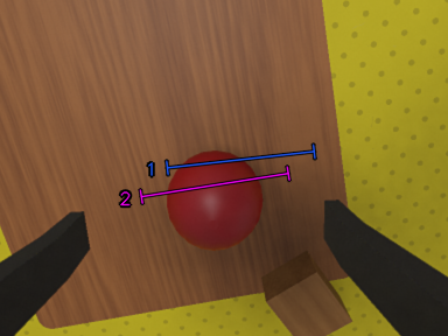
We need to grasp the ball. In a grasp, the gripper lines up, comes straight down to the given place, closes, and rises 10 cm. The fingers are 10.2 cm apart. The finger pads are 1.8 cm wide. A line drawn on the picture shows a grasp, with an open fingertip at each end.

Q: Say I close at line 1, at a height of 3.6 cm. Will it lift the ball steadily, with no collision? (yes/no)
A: no
